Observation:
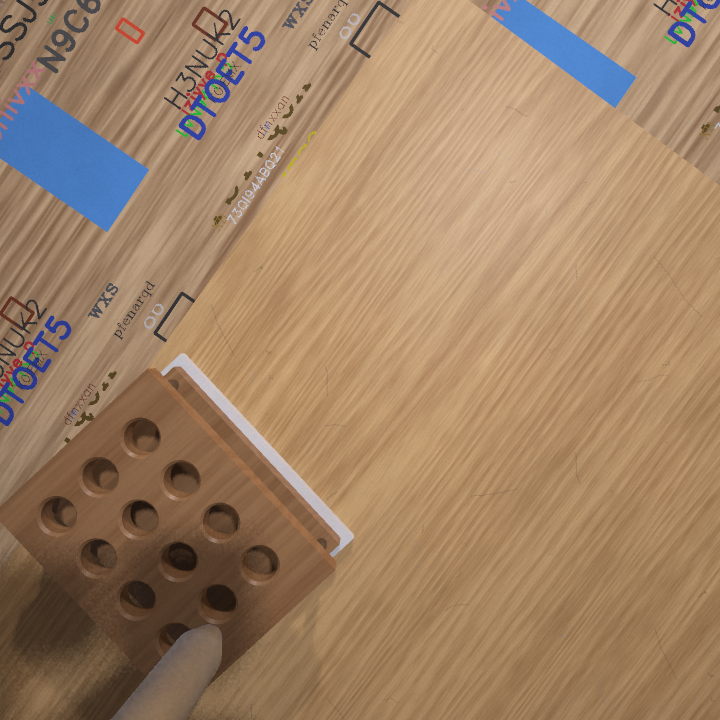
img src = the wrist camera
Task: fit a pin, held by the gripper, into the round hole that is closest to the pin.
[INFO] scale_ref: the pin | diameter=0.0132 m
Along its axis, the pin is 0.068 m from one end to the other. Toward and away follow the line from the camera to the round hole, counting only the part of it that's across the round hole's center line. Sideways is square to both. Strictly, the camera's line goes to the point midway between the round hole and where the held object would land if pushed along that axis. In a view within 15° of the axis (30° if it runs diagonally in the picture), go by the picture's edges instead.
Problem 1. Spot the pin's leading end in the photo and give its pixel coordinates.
[209, 637]
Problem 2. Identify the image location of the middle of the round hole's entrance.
[259, 565]
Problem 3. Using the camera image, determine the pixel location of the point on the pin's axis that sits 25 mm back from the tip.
[164, 700]
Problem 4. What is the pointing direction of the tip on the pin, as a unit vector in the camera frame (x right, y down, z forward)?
[0.05, 0.04, 1.00]
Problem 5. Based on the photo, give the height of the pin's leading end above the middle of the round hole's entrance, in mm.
43.2 mm
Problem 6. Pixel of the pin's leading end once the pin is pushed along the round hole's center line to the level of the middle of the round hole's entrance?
[250, 565]
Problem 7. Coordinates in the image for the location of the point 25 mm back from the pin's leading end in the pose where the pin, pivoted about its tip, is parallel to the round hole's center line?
[169, 707]
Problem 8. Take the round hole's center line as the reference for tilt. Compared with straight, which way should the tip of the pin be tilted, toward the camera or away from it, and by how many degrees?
Toward the camera, 2°
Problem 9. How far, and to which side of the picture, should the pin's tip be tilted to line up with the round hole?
4° to the left
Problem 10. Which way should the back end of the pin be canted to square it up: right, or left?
It should be canted right.
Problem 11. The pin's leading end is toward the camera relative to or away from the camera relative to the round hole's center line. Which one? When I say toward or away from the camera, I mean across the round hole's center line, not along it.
Away
